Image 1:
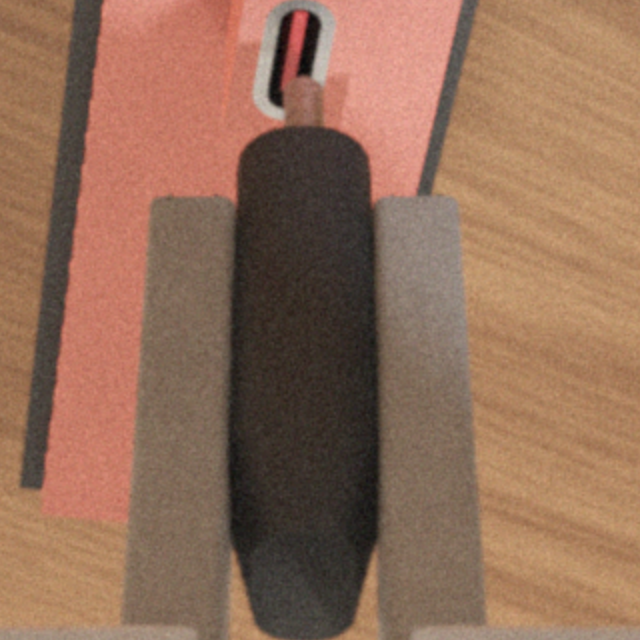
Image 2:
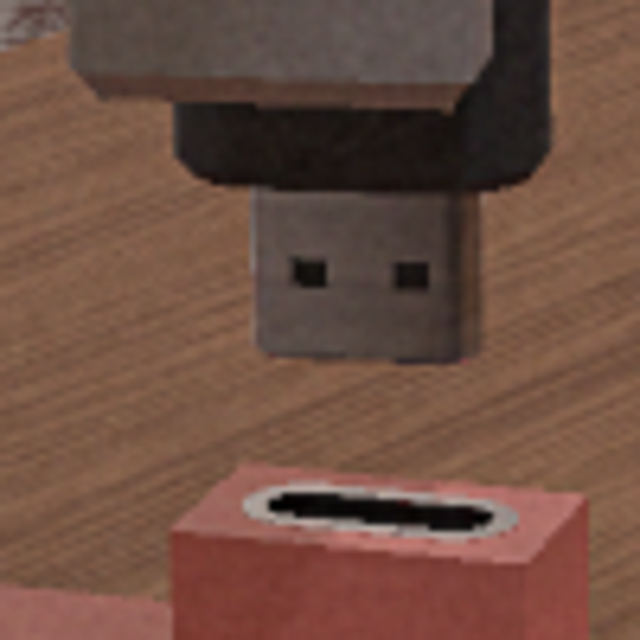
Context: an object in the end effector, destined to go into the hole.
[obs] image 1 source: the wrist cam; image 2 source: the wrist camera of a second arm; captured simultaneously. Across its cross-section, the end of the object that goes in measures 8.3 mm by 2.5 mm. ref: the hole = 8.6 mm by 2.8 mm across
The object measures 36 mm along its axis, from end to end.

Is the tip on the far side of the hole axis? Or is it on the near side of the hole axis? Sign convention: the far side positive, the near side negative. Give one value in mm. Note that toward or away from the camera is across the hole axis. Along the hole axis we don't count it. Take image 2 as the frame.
-0.6

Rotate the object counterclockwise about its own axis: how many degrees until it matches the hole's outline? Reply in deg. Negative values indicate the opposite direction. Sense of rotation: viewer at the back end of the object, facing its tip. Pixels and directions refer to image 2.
-8

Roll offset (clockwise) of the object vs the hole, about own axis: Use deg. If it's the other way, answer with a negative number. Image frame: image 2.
-8

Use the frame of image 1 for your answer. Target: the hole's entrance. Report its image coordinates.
(293, 59)

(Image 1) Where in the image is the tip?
(303, 125)

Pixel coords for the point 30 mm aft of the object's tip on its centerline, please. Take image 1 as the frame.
(303, 496)

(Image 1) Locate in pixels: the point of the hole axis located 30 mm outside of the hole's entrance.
(292, 407)

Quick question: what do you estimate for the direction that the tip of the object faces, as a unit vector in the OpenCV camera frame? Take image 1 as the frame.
[0.00, -0.62, 0.78]

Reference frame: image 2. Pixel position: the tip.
(369, 353)

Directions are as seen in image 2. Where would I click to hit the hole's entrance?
(380, 512)

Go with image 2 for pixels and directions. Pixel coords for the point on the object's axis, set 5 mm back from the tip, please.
(365, 218)

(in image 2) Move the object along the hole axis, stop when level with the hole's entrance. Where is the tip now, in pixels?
(373, 518)

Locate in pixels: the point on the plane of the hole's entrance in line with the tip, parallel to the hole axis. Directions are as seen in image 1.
(303, 61)
